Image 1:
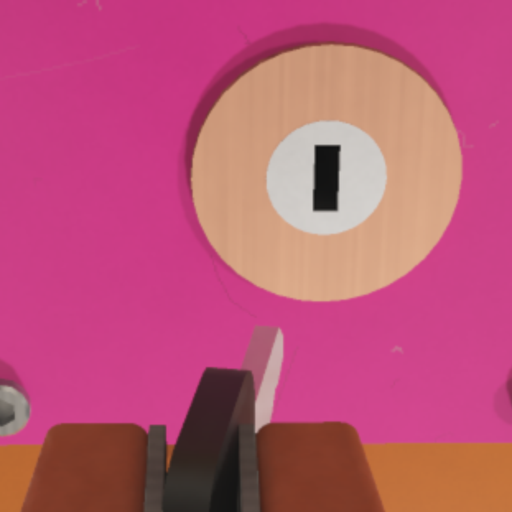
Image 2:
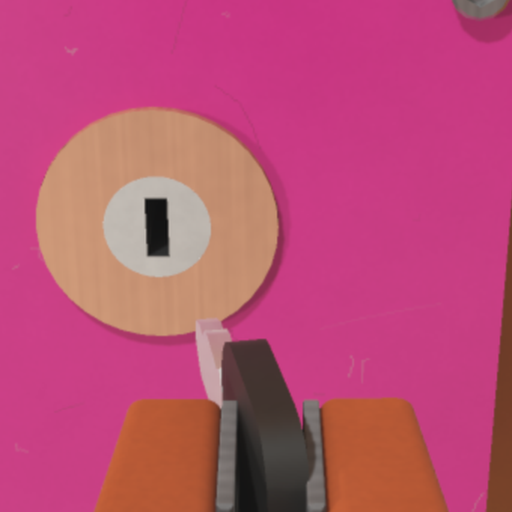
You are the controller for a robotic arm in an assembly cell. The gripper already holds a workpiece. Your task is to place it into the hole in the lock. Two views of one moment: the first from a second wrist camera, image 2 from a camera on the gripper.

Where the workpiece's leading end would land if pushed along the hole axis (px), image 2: (217, 201)
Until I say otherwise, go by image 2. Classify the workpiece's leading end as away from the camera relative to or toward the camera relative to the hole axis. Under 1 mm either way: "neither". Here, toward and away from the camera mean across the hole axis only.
Toward
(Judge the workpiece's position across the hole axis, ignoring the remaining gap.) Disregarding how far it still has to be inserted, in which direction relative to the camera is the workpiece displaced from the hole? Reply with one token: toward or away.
toward
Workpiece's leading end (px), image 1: (271, 346)
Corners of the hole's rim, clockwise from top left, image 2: (144, 197), (167, 197), (169, 256), (147, 256)
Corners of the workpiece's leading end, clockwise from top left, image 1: (260, 334), (283, 336), (282, 357), (259, 355)
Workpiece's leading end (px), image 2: (206, 328)
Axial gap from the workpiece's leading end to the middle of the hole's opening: 34 mm
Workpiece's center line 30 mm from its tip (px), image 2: (261, 489)
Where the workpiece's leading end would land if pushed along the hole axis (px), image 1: (258, 207)
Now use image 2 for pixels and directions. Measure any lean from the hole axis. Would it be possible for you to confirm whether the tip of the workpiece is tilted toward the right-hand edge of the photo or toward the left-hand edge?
It is tilted toward the left-hand edge.
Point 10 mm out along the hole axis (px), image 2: (151, 261)
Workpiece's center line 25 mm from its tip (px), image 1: (224, 495)
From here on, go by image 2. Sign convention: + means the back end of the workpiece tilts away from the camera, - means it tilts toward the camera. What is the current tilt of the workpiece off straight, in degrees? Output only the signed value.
-2
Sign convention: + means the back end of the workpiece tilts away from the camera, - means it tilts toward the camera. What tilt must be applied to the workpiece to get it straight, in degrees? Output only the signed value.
+2
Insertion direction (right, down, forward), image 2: [0.01, -0.48, 0.88]
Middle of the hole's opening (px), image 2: (157, 227)
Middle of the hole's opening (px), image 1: (326, 178)
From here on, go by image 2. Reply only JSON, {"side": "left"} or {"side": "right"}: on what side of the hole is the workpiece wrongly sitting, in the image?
{"side": "right"}
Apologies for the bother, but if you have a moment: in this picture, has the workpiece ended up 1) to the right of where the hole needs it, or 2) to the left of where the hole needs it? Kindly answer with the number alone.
1
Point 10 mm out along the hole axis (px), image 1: (333, 212)
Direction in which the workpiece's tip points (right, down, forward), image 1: [0.19, -0.48, 0.85]
